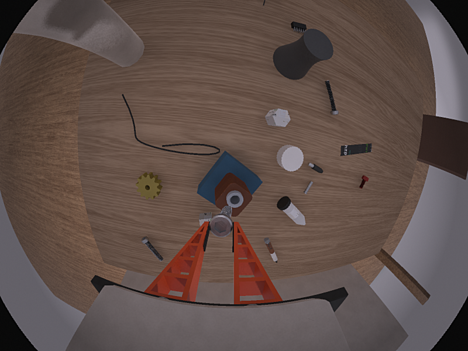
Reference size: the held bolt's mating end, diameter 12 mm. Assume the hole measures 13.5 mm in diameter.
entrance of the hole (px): (235, 200)
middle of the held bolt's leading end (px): (227, 210)
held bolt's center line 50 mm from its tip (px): (223, 219)
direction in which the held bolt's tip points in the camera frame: [0.03, 0.03, 1.00]
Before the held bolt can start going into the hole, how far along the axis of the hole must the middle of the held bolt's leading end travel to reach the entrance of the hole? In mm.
Unclear from this far: about 2 to 25 mm. A closer look would help.
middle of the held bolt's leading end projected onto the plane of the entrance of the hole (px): (225, 201)
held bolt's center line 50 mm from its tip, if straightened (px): (232, 235)
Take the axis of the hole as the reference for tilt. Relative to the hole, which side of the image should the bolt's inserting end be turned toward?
Left
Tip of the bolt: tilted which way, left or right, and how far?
4.7° to the right
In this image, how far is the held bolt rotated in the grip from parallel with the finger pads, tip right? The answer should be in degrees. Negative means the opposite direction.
1.9
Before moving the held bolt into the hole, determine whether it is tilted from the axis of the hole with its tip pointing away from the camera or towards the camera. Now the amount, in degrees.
away, 21.1°
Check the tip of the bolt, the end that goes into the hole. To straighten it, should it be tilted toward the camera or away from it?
Toward the camera
